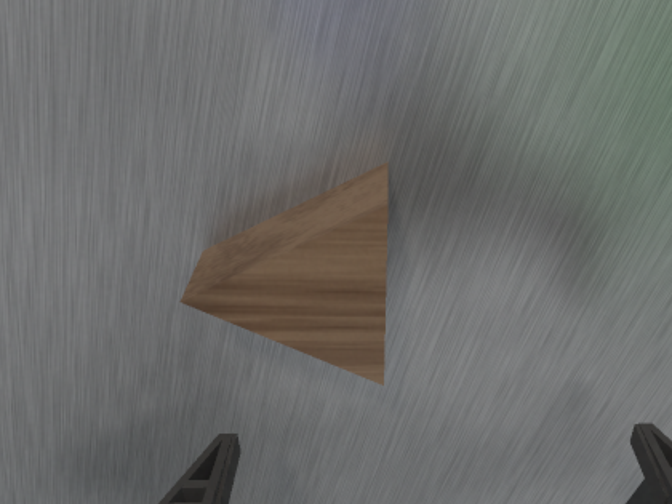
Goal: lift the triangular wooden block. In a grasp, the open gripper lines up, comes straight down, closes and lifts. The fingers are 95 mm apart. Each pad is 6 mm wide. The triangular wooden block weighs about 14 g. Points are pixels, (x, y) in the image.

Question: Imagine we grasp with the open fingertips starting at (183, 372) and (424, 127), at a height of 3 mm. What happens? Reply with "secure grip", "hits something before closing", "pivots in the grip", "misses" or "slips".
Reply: secure grip
